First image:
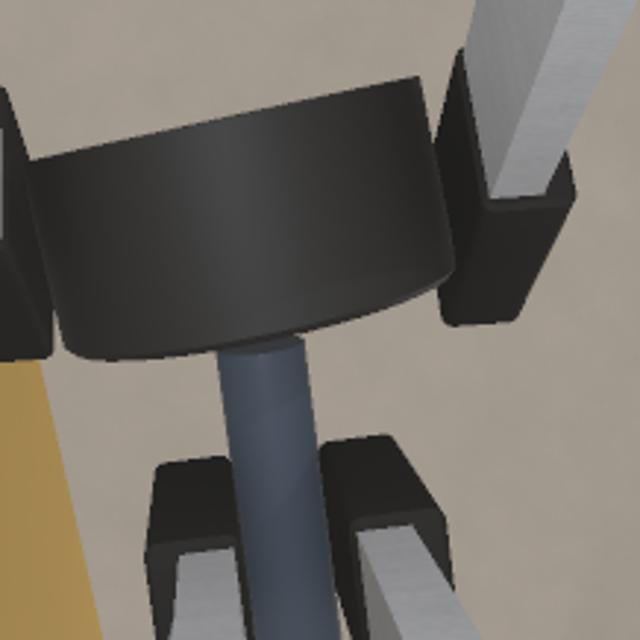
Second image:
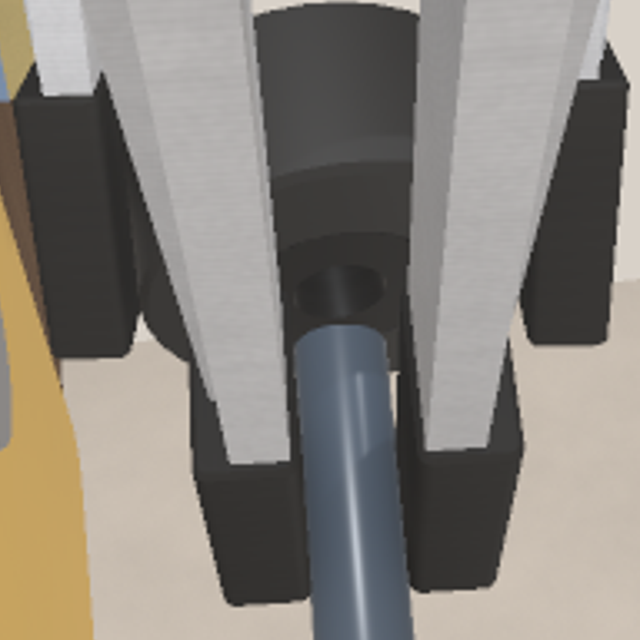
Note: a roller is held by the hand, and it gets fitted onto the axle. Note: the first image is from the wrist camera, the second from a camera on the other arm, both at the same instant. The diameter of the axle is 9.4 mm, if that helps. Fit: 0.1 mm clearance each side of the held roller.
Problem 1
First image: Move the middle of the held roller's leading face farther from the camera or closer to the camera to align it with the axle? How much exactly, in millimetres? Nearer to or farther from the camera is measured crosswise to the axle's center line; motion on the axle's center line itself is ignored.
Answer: 3.4 mm farther

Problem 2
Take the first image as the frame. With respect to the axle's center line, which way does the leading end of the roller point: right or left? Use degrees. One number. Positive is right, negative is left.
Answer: 5

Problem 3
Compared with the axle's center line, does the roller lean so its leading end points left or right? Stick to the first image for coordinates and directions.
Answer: right
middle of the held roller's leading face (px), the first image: [259, 307]
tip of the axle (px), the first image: [259, 345]
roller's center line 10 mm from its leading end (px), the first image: [238, 211]
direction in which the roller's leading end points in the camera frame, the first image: [0.21, 0.97, 0.12]
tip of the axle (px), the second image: [340, 348]
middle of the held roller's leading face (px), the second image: [339, 292]
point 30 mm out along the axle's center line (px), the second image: [321, 112]
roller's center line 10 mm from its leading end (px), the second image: [325, 211]
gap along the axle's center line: 4.5 mm
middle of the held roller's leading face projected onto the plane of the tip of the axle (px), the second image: [342, 330]
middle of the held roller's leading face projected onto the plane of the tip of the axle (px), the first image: [264, 351]
